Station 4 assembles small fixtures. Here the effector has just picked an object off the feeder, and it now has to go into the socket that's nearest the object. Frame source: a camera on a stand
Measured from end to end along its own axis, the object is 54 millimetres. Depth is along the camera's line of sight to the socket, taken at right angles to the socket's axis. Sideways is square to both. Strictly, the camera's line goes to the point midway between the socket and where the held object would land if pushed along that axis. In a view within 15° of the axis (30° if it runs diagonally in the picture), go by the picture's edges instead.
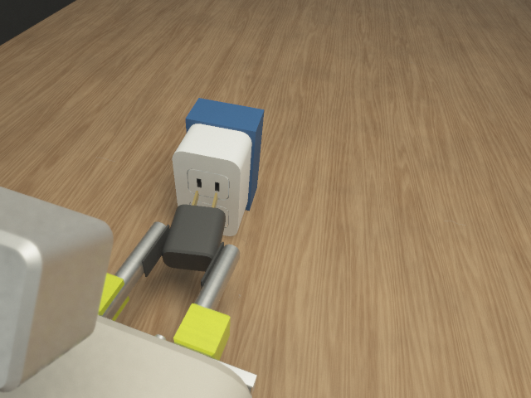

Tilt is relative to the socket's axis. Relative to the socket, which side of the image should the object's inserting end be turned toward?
Right

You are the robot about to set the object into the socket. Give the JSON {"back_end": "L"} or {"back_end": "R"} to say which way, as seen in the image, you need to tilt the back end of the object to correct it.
{"back_end": "L"}

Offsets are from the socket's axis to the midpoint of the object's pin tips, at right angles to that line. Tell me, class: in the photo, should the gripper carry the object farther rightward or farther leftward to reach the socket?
It should carry it farther leftward.
